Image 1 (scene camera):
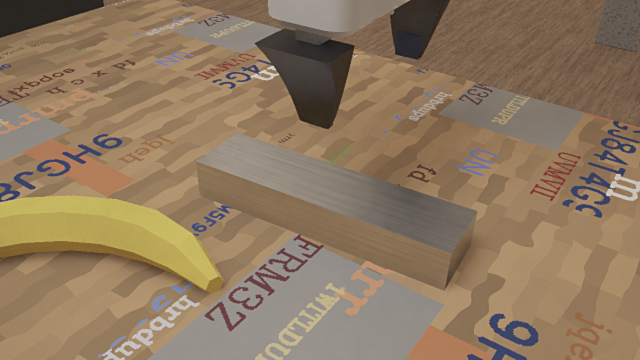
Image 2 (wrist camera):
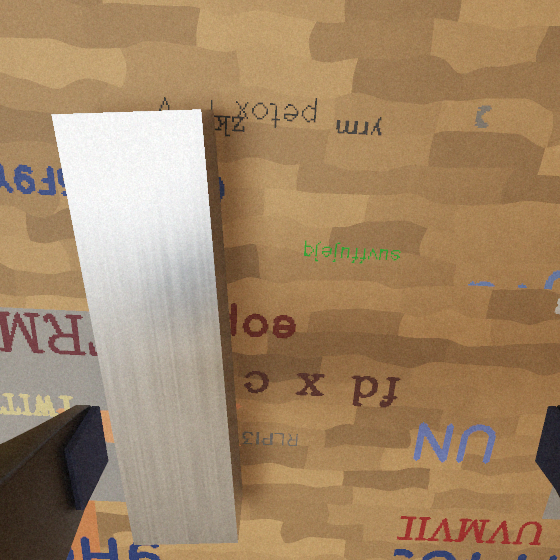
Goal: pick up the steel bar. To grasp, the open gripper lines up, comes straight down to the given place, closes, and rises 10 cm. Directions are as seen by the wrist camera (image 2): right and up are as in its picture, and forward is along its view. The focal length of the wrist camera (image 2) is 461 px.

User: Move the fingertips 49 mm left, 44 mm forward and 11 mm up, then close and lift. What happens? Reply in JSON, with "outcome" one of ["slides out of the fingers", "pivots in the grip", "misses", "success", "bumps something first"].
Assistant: {"outcome": "success"}

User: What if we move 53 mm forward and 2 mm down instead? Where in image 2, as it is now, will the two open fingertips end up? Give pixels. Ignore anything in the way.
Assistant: [162, 387] and [455, 387]

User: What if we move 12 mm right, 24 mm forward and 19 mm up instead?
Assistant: [177, 340] and [534, 340]
